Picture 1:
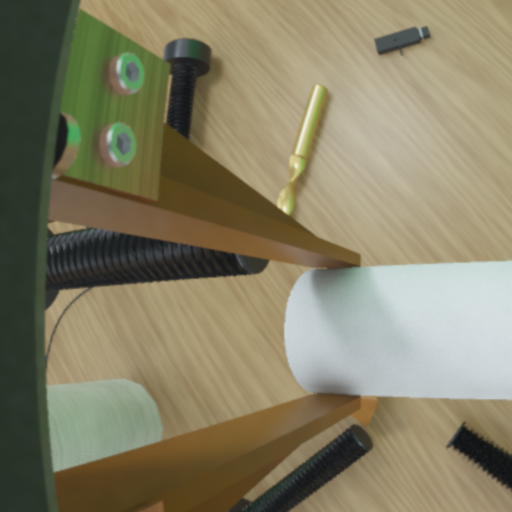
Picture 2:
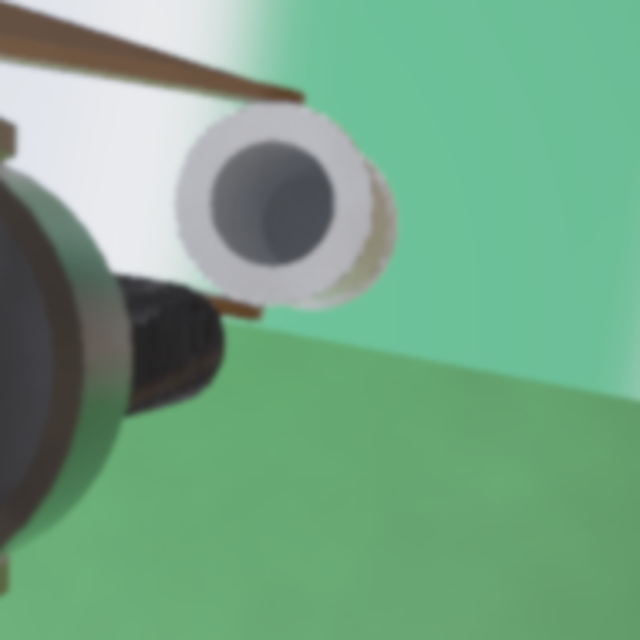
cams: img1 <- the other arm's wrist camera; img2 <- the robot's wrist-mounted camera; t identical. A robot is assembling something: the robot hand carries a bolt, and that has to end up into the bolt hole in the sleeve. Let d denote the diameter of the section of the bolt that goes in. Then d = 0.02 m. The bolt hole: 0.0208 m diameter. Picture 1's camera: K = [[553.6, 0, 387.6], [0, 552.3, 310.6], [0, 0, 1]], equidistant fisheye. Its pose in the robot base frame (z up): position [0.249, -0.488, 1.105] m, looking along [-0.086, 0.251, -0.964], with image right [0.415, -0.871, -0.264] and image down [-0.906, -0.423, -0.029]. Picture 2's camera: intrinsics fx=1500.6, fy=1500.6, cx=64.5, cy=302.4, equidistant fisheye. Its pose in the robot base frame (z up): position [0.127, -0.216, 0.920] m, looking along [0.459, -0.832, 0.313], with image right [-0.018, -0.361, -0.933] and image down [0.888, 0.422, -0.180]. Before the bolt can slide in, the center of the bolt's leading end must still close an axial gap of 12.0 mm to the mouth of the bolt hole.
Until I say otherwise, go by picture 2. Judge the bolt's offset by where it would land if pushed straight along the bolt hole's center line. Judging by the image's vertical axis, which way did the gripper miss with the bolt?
Down

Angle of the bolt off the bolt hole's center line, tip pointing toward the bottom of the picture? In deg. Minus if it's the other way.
1

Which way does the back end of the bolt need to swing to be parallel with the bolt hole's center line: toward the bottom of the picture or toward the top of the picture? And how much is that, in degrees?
down, 1°

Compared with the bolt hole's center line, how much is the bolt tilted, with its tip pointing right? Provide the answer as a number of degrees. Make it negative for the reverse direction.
1

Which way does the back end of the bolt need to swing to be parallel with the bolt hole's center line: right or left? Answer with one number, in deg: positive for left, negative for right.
-1

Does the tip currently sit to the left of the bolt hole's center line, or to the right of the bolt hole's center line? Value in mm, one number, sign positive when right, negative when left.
-15.2

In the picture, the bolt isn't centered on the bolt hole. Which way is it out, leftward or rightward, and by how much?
Leftward, 15.2 mm
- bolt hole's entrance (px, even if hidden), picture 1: (314, 331)
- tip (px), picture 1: (256, 238)
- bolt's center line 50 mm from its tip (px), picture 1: (122, 253)
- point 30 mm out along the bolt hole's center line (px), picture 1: (225, 330)
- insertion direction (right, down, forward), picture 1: [0.94, -0.01, -0.33]
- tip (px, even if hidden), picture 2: (167, 342)
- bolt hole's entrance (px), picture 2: (272, 203)
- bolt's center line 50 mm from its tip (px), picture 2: (83, 348)
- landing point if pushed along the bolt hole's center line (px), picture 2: (180, 339)
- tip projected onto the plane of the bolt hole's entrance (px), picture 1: (295, 234)

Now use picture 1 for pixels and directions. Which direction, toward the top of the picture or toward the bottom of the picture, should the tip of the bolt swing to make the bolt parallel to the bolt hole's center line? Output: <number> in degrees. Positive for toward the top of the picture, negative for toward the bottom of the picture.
-1

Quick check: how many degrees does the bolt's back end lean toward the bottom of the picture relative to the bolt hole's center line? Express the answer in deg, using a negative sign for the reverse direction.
1
